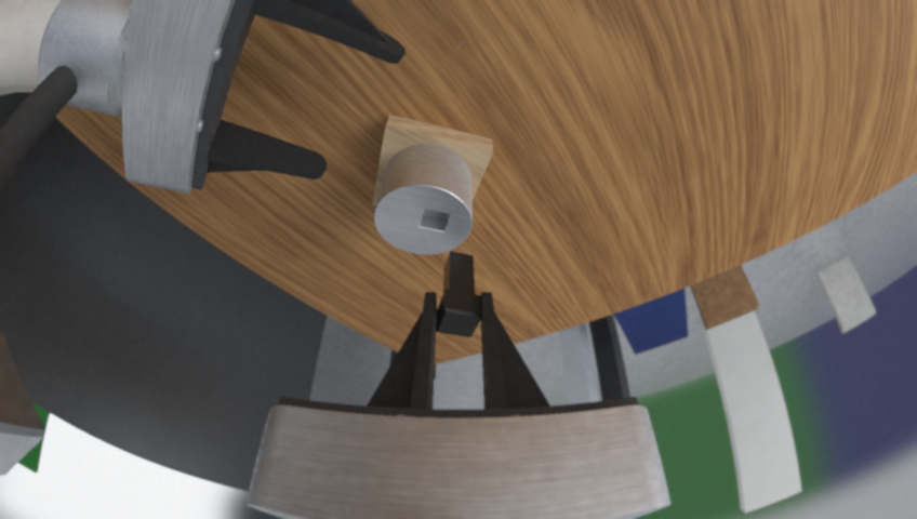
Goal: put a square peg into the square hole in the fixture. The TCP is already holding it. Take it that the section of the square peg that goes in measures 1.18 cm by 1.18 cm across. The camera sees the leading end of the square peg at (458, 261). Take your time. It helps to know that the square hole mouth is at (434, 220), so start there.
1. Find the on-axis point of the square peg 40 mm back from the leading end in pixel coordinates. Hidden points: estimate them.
(458, 325)
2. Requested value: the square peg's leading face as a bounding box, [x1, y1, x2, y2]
[444, 250, 473, 272]
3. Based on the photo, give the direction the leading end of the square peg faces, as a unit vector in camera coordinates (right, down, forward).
[0.00, -0.66, 0.75]
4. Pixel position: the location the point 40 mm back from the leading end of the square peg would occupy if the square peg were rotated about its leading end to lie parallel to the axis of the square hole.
(457, 333)
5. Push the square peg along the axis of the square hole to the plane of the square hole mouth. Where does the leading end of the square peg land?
(458, 246)
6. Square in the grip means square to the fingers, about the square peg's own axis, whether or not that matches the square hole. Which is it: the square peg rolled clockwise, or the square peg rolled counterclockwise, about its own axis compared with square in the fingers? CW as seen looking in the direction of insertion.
clockwise
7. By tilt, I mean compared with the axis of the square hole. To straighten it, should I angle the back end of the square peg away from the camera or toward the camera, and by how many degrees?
Away from the camera, 10 degrees
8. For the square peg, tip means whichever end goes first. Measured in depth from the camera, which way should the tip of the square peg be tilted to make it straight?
Toward the camera
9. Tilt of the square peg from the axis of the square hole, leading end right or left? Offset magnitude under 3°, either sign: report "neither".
neither
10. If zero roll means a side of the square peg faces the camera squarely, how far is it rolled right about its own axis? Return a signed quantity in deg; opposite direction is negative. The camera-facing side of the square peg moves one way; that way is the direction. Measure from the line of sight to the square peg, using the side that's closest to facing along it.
16
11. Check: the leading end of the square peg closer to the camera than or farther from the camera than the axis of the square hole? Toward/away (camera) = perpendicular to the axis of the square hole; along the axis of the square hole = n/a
farther
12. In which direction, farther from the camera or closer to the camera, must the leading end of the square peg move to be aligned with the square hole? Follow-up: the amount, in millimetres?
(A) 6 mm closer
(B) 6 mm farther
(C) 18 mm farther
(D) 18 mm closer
D
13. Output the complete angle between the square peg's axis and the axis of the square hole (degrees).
10°
